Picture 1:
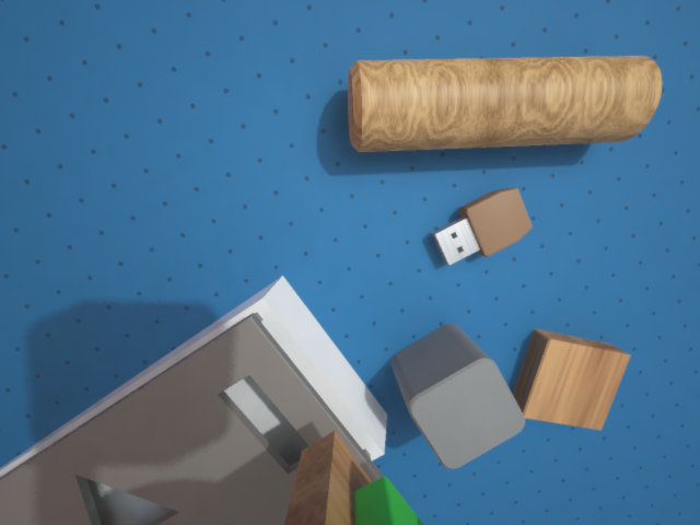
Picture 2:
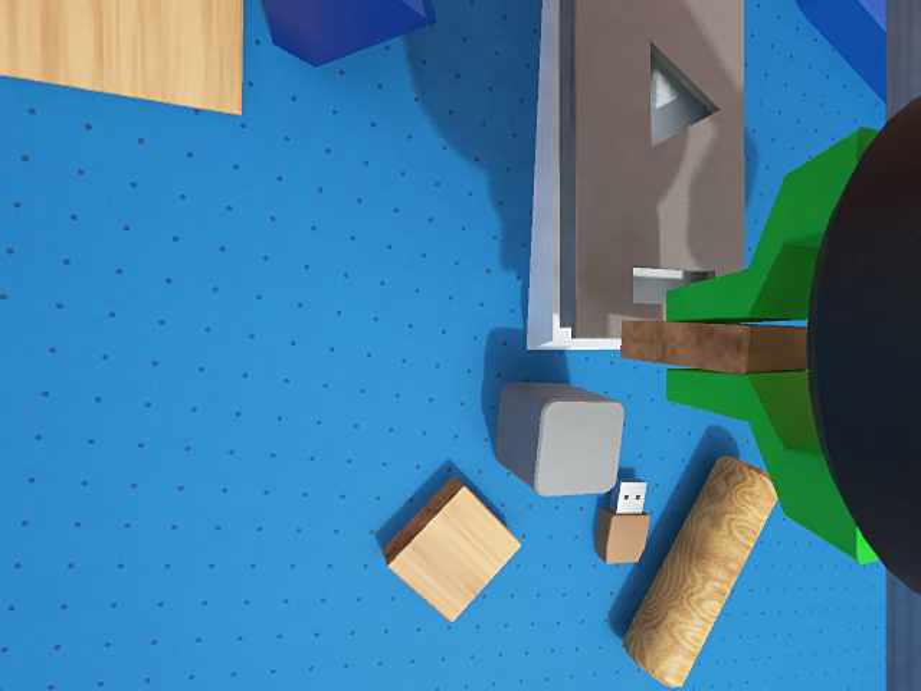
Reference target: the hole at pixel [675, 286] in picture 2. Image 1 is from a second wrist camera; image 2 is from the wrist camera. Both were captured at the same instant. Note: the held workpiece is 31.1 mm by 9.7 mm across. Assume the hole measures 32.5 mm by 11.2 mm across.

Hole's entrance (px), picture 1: [269, 426]
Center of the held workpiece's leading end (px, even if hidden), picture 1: [353, 487]
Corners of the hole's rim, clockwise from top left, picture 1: [217, 394], [249, 374], [318, 456], [287, 474]
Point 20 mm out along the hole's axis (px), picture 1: [248, 488]
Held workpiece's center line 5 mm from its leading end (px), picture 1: [353, 503]
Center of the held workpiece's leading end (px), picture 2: [661, 338]
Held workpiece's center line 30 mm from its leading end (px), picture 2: [776, 348]
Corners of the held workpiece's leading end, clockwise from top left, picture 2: [621, 321], [699, 323], [697, 354], [620, 355]
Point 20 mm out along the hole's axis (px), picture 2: [731, 278]
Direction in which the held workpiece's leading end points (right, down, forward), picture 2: [-0.46, -0.08, 0.88]
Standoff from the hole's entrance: 14 mm
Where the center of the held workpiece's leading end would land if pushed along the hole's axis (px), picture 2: [626, 339]
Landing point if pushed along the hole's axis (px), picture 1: [353, 445]
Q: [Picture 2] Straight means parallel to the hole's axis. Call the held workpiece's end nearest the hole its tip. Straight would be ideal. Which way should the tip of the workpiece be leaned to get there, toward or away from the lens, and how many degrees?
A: Away from the lens, 6.7°
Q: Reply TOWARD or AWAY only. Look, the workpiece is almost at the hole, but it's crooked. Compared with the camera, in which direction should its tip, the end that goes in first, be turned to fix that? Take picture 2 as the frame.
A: AWAY
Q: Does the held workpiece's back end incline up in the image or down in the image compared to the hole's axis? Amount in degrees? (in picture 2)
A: Down, 5.2 degrees
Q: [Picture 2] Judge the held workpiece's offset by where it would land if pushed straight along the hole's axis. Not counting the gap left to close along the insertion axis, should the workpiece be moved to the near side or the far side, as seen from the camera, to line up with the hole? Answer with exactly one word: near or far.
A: far
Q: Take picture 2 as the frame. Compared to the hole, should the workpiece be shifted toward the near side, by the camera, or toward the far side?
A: Toward the far side, 20 mm.
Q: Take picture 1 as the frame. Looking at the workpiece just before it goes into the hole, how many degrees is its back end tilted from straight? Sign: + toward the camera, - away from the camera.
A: +8.3°
